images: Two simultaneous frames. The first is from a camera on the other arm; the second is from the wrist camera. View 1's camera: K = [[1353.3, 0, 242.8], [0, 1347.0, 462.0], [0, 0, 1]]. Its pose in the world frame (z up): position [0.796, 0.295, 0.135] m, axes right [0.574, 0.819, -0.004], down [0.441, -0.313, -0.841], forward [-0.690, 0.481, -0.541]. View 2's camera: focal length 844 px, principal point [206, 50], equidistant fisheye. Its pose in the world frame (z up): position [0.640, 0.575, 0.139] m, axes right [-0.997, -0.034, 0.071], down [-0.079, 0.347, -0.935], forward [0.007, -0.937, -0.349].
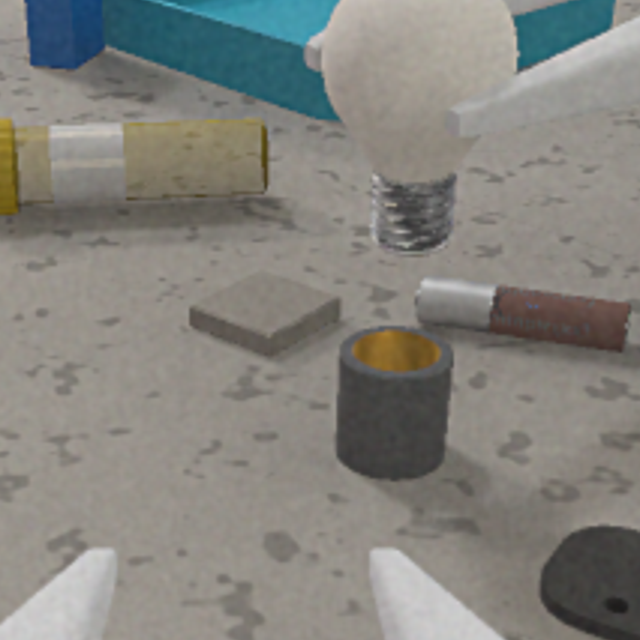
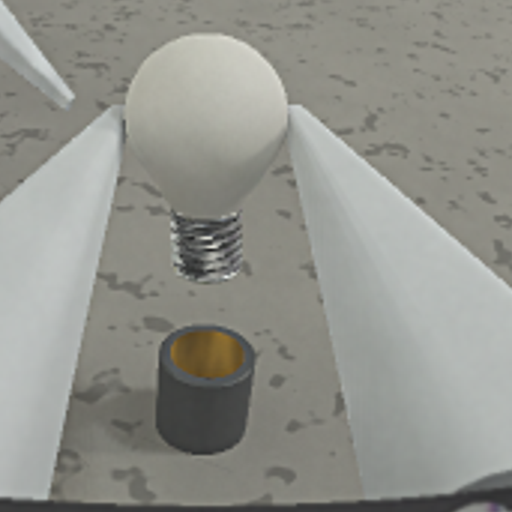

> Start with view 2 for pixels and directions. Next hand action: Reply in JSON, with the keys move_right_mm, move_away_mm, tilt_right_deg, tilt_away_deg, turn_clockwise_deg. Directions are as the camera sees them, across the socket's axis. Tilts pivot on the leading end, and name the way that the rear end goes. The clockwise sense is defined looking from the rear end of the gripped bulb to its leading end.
{"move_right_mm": 1.9, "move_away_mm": 0.1, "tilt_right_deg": 4, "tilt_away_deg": -6, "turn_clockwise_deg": 0}
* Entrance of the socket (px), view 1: [396, 350]
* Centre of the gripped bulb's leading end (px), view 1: [411, 237]
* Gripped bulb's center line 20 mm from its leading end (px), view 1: [415, 127]
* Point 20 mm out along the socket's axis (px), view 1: [403, 247]
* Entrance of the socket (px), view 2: [207, 353]
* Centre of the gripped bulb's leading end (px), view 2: [206, 267]
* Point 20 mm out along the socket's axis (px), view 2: [214, 277]
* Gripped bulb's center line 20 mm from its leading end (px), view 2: [206, 174]
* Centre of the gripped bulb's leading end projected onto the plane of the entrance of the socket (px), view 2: [198, 353]
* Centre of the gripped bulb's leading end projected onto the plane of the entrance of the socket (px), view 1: [403, 354]
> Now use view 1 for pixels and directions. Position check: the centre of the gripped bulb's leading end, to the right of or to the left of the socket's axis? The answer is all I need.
Right
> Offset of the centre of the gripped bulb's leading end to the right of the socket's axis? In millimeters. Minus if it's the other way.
1.3
